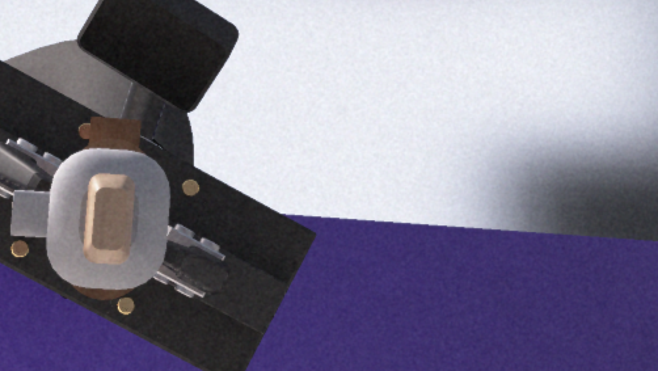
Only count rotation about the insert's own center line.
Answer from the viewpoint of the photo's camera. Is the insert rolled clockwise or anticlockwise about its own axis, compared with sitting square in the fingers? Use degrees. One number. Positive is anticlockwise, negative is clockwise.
25
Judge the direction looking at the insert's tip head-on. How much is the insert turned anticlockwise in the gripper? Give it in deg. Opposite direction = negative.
25
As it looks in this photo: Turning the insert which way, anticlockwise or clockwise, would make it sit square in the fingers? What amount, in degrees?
clockwise, 25°
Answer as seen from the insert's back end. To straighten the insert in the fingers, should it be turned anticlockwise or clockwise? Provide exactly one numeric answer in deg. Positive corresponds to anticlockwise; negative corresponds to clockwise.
25
